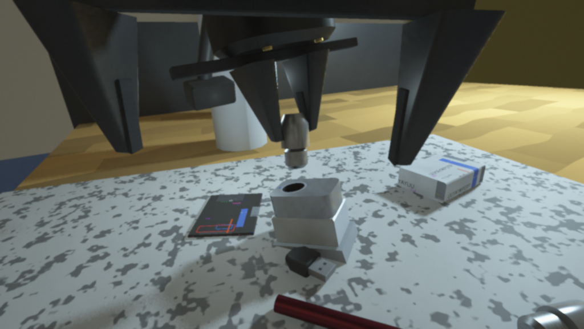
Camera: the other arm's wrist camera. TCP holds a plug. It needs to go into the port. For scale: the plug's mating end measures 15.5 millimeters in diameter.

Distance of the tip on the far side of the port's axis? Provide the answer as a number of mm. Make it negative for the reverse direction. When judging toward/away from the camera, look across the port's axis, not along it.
1
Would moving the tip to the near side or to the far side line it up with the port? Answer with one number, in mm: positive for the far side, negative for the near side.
-1
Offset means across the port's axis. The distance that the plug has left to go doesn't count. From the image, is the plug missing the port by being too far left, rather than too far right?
No
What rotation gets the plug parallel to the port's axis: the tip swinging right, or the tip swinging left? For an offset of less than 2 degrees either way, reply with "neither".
Right
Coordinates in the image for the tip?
[296, 167]
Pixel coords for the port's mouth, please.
[293, 187]
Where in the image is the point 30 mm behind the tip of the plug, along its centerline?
[293, 122]
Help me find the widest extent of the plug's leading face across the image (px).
16 px
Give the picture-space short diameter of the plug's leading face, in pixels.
3 px
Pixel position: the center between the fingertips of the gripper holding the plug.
[294, 135]
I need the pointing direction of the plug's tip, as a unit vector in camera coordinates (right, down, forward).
[0.07, 0.98, 0.20]
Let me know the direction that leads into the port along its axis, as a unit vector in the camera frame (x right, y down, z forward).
[0.21, 0.93, 0.29]
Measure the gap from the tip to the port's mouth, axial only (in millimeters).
13 mm
